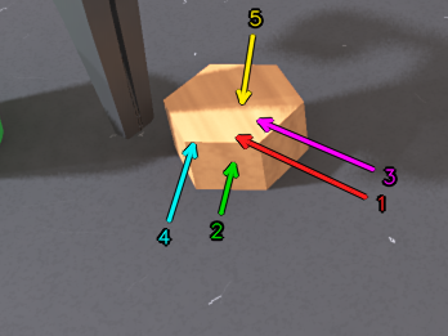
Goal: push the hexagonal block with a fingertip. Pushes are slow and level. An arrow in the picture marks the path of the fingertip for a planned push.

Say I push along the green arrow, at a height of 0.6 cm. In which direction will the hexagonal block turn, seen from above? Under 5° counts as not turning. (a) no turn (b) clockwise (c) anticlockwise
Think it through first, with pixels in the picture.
The push goes from (221, 213) to (233, 164).
In the picture, it goes mostly up.
The center of mass is at (237, 125). Projected to the push's height, it's at (239, 138).
The push's line passes through the center of mass.
Pushing up, through the center of mass, slides it with almost no turn.
Answer: a
